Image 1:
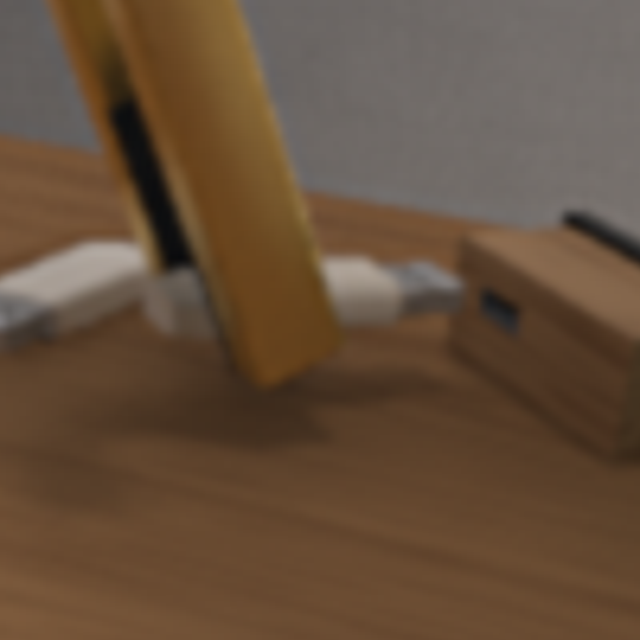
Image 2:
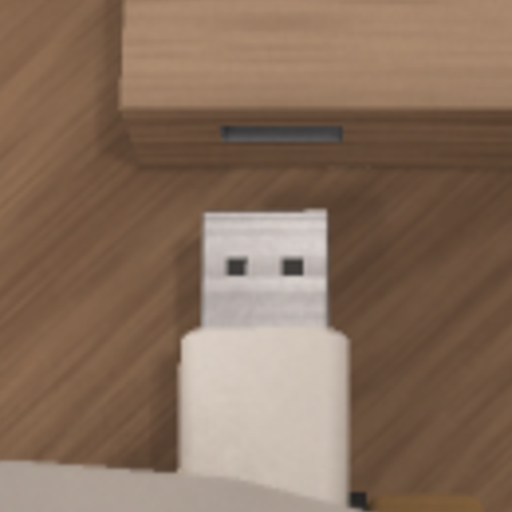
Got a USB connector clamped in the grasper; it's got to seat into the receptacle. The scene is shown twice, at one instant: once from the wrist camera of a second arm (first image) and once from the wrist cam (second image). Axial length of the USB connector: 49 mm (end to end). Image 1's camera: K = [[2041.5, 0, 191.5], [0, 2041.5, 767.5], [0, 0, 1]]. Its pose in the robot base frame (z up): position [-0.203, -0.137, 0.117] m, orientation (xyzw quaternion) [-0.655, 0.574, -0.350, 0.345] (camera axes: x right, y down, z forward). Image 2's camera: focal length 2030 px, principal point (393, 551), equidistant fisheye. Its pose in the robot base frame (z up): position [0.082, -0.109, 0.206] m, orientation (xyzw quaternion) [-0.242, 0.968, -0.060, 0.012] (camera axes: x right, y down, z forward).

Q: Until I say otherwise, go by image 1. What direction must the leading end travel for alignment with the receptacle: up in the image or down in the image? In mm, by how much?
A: 4.2 mm down
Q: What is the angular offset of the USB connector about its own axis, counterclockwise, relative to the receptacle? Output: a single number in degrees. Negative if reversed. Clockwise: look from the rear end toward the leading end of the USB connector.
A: 0
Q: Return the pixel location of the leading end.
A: (446, 287)
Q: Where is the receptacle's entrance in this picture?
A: (499, 309)
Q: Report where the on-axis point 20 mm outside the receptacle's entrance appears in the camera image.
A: (389, 318)
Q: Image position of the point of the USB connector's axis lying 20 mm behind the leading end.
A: (333, 295)
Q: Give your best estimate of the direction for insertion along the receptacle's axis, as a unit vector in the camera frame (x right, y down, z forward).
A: [0.92, -0.15, 0.36]
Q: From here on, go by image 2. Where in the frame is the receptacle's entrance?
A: (281, 133)
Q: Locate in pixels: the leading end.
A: (266, 216)
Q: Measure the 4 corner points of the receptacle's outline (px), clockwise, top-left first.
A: (218, 126), (342, 126), (343, 141), (222, 141)
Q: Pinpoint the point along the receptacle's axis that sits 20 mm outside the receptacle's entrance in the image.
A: (279, 327)
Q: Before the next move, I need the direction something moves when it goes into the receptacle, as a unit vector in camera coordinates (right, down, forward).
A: [0.00, -0.99, 0.12]
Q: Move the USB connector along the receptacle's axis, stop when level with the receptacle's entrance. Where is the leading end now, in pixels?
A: (268, 120)
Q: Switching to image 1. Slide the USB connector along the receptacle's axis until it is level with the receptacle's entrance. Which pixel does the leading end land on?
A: (499, 283)
